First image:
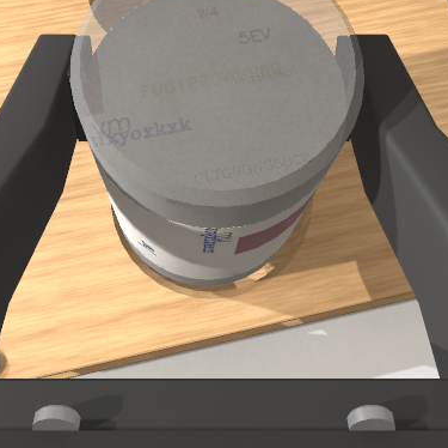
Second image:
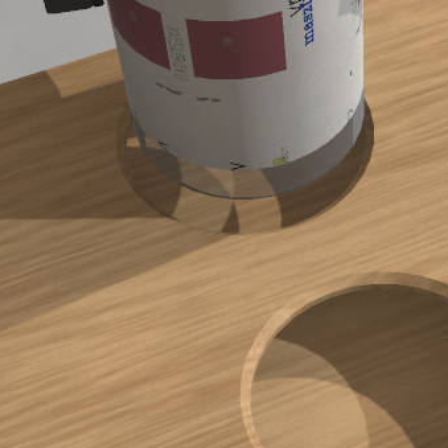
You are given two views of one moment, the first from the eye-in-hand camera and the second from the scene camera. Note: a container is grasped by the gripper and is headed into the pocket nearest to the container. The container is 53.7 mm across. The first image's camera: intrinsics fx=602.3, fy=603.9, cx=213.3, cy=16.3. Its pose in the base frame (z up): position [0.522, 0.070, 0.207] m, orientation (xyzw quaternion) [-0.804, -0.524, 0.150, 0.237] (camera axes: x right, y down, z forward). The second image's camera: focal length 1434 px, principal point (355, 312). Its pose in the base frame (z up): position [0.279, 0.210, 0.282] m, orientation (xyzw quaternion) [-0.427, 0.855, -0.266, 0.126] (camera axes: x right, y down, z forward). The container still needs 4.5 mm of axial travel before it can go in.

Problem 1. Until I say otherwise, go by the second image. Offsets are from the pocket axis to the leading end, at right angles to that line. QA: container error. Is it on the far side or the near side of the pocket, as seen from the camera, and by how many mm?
Far side, 1.6 mm

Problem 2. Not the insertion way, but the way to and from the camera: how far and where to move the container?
1.6 mm closer to the camera

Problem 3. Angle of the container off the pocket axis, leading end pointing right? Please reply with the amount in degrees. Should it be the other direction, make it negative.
2

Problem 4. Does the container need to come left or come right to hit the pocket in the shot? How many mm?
Left, 1.4 mm

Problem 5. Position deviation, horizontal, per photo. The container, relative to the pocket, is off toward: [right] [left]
Right

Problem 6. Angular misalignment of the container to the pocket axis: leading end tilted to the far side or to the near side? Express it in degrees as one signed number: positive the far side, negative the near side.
0
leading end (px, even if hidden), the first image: (206, 188)
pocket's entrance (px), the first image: (212, 188)
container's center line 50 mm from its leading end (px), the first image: (212, 121)
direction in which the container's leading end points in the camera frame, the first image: [-0.04, 0.54, 0.84]
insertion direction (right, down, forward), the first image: [-0.01, 0.54, 0.84]
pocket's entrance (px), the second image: (245, 132)
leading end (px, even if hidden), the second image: (249, 114)
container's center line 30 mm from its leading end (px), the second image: (239, 21)
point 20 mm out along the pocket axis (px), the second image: (240, 73)
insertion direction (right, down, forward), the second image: [-0.01, 0.56, 0.83]
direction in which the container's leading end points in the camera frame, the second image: [0.02, 0.56, 0.83]
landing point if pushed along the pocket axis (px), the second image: (250, 127)
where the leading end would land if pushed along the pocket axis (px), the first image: (206, 192)

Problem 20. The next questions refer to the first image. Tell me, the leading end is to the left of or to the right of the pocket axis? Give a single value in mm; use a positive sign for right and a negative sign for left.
-1.6

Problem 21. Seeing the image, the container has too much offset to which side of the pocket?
The left
